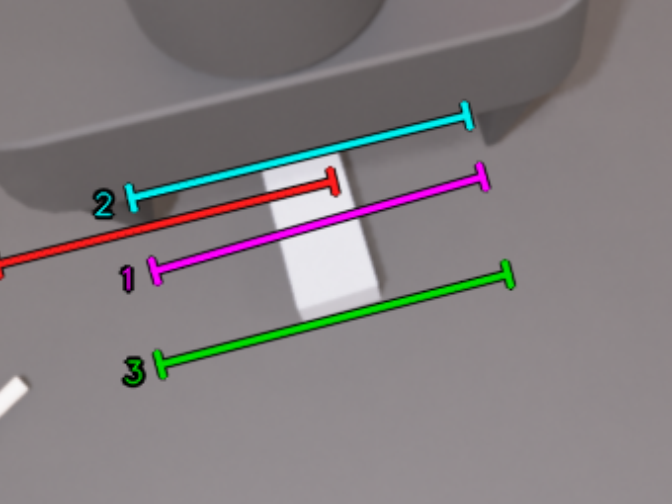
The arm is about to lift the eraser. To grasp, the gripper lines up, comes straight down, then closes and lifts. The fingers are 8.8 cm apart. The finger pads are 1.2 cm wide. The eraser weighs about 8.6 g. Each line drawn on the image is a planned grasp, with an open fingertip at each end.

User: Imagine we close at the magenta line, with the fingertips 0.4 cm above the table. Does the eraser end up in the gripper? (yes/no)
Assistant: yes
